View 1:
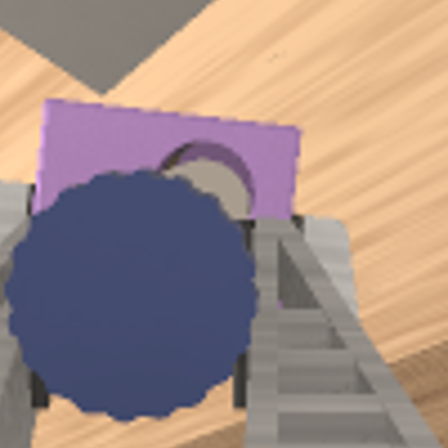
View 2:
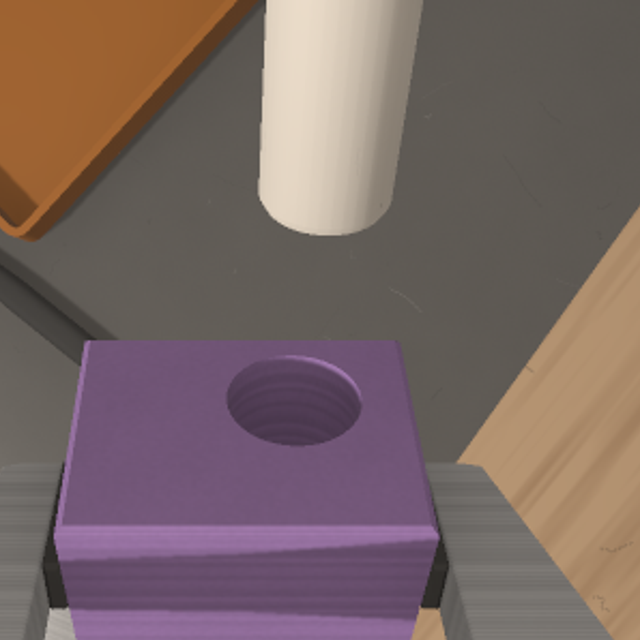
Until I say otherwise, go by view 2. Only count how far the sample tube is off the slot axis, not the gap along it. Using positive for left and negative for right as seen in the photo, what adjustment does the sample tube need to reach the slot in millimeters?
+1.4 mm
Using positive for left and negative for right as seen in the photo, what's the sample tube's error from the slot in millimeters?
-1.4 mm
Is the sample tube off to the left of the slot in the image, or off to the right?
It's off to the right.
